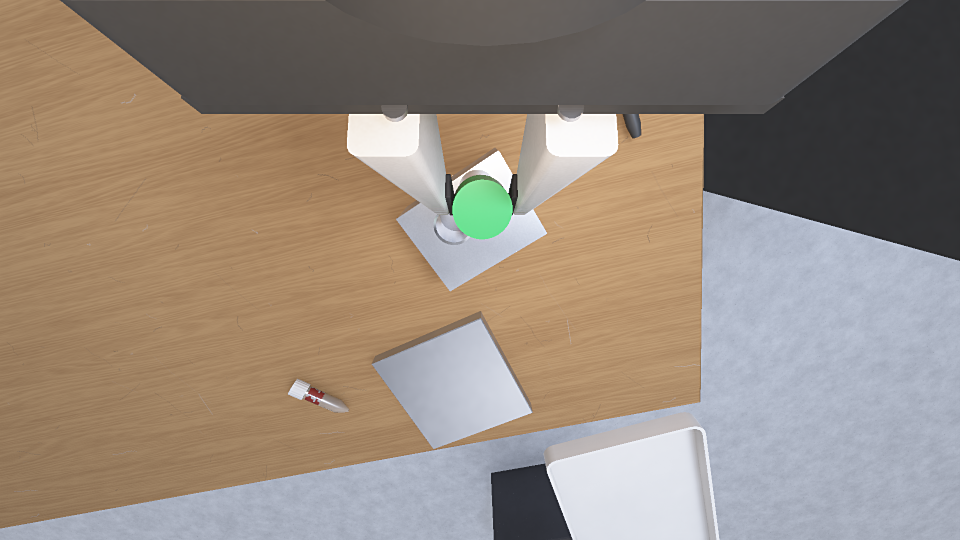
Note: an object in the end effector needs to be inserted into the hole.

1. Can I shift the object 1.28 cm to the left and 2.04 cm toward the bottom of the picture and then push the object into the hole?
No. Swing the object's back end 2° to the left, pivoting on its tip. Then make that move, and guide it straight in.
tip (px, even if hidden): [477, 187]
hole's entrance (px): [453, 226]
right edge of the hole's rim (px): [471, 225]
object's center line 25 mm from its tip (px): [479, 196]
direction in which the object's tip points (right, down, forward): [-0.05, -0.37, 0.93]
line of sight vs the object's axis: 9°
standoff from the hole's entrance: 0.04 cm
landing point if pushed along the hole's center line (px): [477, 187]
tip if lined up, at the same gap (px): [453, 226]
